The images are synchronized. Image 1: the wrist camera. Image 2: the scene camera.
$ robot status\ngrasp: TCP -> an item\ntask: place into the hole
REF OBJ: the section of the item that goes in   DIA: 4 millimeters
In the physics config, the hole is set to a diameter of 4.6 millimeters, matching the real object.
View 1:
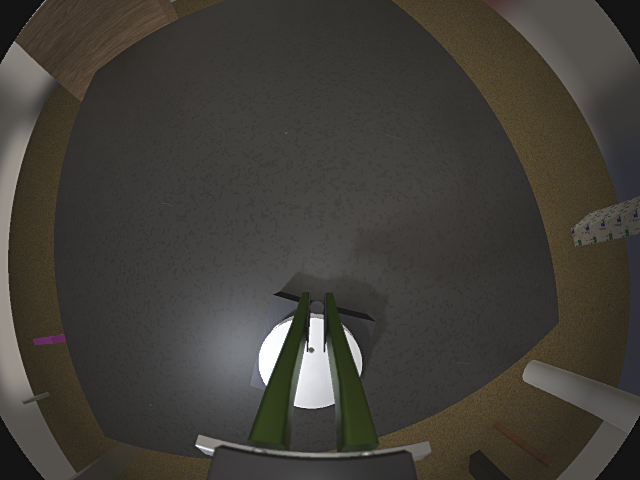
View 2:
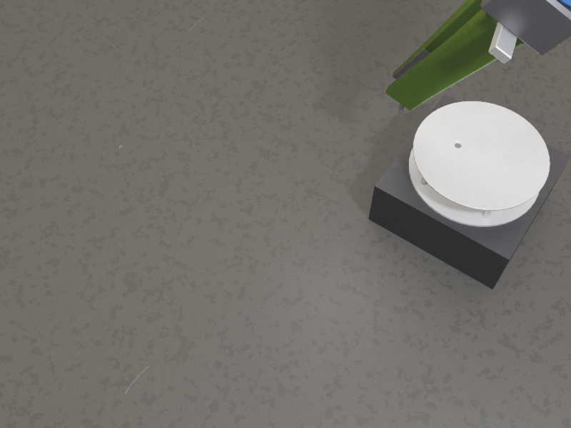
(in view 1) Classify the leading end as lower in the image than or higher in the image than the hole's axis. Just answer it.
higher
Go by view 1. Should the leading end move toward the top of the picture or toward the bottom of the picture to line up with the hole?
down
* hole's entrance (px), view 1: [311, 350]
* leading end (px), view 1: [319, 302]
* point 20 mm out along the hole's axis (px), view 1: [310, 358]
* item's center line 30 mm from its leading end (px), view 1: [317, 307]
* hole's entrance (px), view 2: [458, 144]
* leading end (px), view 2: [400, 111]
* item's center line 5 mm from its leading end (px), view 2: [401, 106]
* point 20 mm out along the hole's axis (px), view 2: [464, 126]
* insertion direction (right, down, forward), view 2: [-0.01, 0.54, 0.84]
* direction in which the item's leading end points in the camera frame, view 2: [0.04, 0.50, 0.87]
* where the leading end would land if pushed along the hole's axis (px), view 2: [398, 120]
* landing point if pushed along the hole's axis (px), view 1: [319, 301]
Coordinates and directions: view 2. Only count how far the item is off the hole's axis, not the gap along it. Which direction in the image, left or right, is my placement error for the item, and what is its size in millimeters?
Left, 43.8 mm
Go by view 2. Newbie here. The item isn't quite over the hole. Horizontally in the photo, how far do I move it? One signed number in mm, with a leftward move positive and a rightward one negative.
-43.8 mm
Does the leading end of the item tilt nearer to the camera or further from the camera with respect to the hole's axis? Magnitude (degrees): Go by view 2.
Can't tell exactly from this view: somewhere between 17° nearer and 13° further. I'd look again from closer, or from another side.
